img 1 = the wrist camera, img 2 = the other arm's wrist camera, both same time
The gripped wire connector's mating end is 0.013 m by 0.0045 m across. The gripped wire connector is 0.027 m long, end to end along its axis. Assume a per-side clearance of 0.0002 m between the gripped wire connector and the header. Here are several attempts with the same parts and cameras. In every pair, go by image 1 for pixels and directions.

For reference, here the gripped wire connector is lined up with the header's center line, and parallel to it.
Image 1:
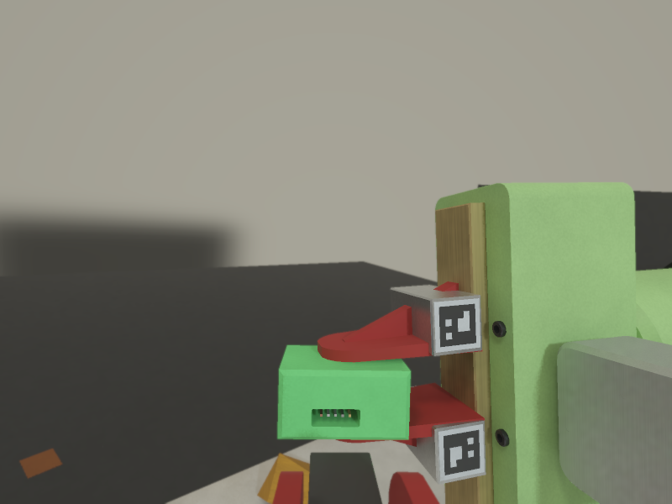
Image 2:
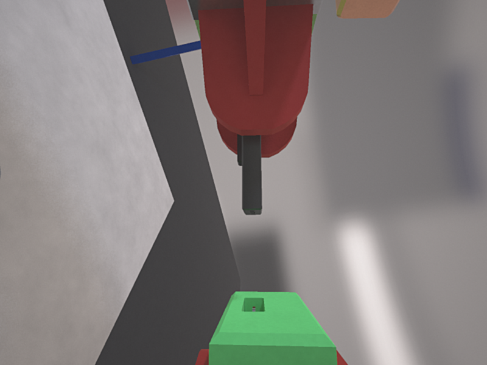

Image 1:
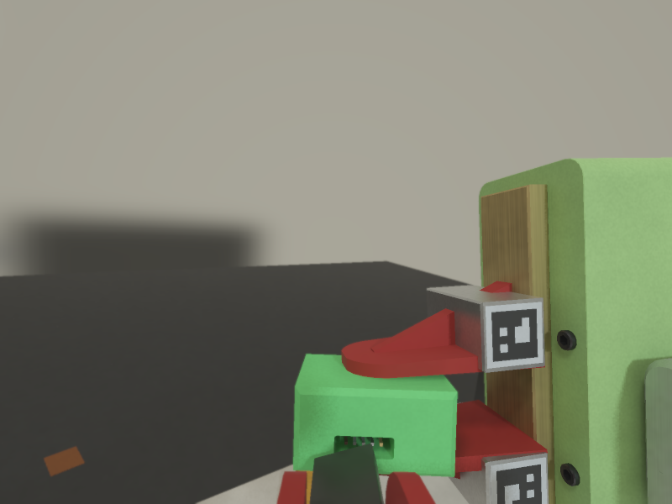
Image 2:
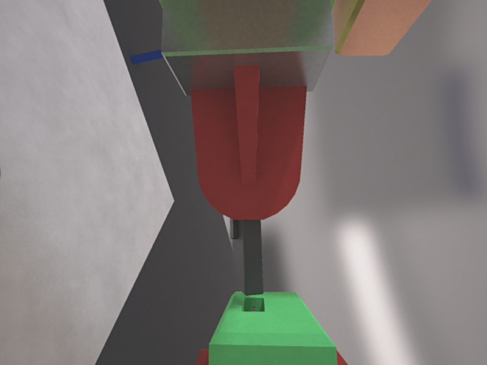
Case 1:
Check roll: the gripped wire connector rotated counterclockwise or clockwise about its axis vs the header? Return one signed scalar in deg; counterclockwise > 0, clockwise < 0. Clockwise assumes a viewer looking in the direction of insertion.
17
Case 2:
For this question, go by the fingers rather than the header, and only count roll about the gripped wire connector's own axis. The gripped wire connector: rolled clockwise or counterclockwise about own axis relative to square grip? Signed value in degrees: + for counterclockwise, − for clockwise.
17
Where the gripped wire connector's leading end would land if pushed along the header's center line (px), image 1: x=345, y=453
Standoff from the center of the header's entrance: 2.4 mm

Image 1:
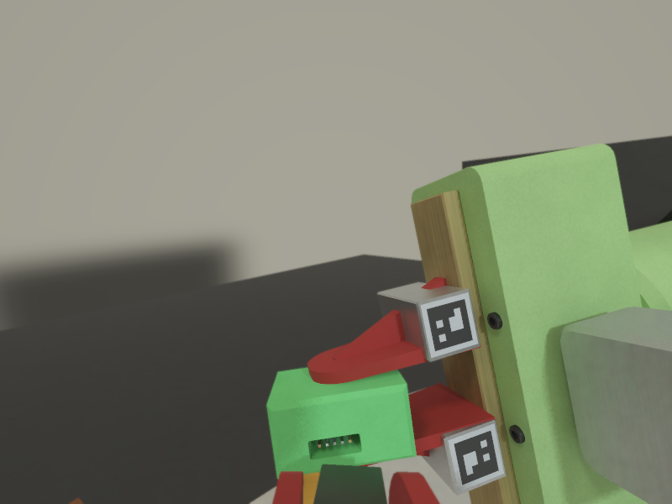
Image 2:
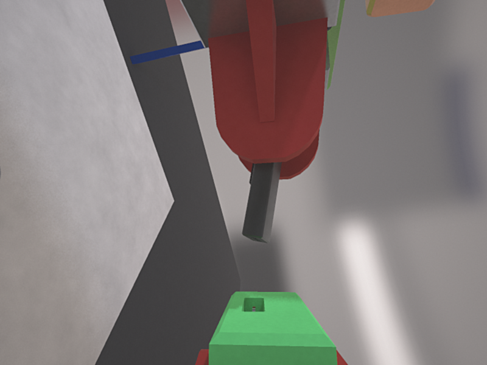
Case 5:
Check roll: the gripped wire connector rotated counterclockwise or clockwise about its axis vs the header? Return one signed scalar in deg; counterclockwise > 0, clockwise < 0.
-9
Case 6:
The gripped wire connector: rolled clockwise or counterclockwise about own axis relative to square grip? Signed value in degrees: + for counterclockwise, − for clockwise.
0
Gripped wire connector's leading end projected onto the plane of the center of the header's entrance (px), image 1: x=346, y=441
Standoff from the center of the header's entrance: 14.6 mm

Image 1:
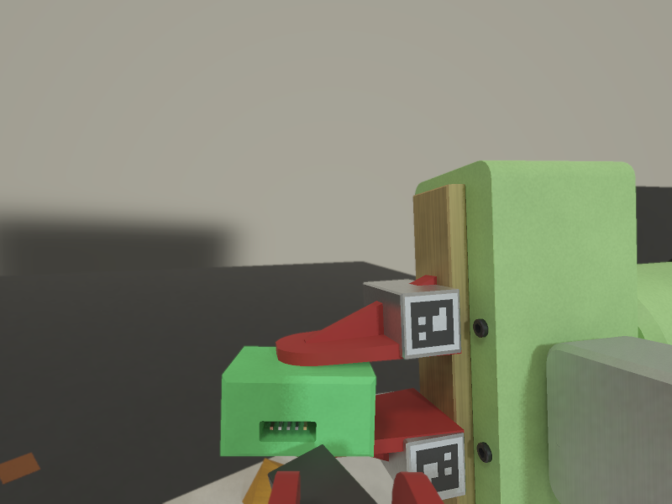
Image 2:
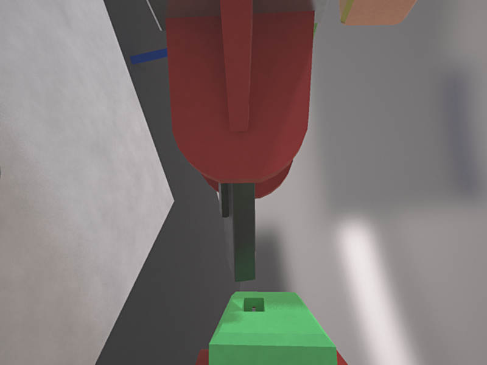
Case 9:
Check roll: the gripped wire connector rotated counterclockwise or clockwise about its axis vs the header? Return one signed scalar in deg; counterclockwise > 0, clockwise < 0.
15
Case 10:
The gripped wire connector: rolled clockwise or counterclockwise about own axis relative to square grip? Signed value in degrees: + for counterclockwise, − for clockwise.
15
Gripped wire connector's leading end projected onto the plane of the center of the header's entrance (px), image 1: x=300, y=444
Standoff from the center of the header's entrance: 8.8 mm

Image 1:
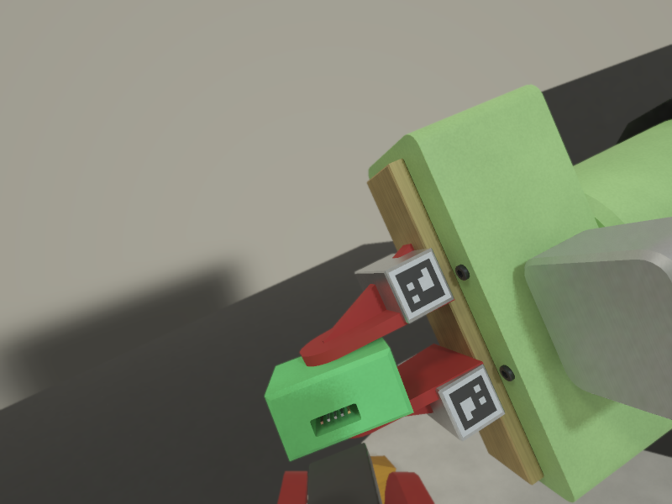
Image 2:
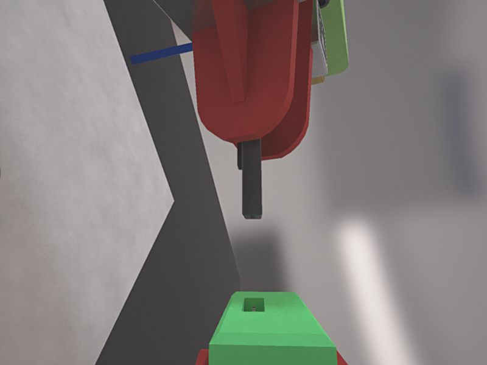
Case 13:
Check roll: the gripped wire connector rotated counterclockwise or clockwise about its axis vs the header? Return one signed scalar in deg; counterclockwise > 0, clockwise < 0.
0
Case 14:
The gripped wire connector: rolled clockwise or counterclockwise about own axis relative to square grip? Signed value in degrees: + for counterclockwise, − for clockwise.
22
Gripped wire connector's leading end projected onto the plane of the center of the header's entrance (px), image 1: x=336, y=419
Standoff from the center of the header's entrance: 19.9 mm
